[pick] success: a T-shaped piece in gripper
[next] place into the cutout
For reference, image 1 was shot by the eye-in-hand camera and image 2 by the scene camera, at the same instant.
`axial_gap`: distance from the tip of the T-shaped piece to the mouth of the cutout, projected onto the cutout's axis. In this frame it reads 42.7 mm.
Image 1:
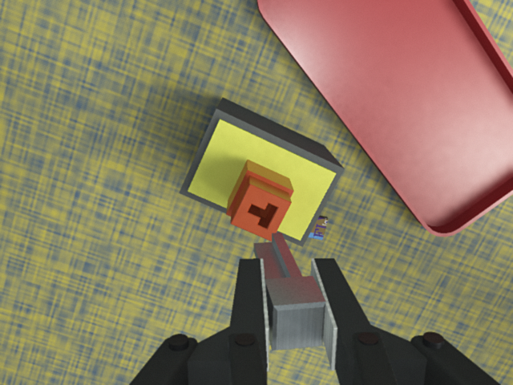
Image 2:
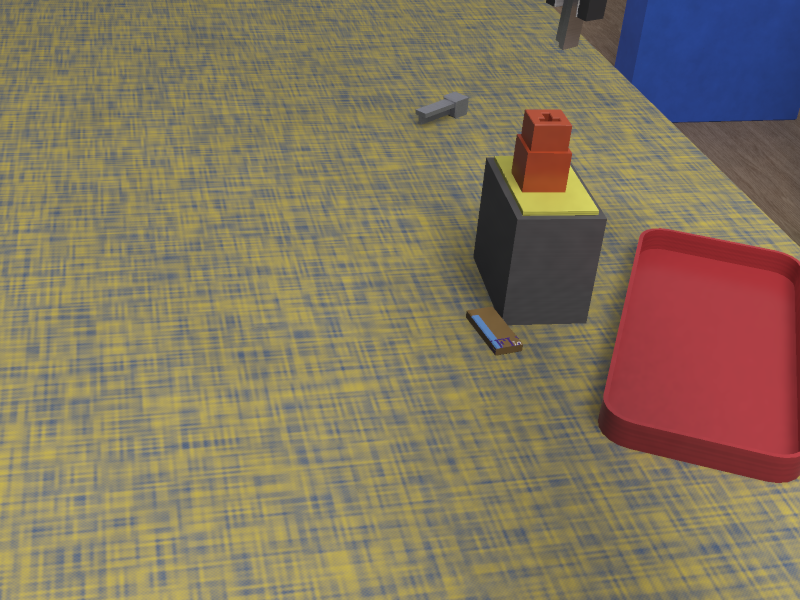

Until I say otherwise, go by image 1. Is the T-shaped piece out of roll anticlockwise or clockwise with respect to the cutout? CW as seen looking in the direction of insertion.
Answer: Anticlockwise

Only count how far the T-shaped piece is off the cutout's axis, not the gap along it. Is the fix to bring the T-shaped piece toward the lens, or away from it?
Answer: Away from the lens, 1.7 mm.

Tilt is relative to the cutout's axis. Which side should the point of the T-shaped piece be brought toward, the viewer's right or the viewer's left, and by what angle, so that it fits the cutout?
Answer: The viewer's right, 7°

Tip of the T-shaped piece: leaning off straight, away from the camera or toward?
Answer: Toward

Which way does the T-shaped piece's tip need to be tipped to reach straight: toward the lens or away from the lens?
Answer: Away from the lens, by 4°.
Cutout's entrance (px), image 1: (260, 213)
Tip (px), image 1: (267, 246)
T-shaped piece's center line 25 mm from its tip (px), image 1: (280, 280)
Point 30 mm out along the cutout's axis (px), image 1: (263, 237)
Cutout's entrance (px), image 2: (548, 117)
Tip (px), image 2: (563, 43)
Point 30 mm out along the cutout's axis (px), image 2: (556, 65)
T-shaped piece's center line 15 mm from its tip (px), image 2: (569, 18)
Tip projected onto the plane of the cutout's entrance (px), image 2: (552, 117)
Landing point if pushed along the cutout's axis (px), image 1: (263, 209)
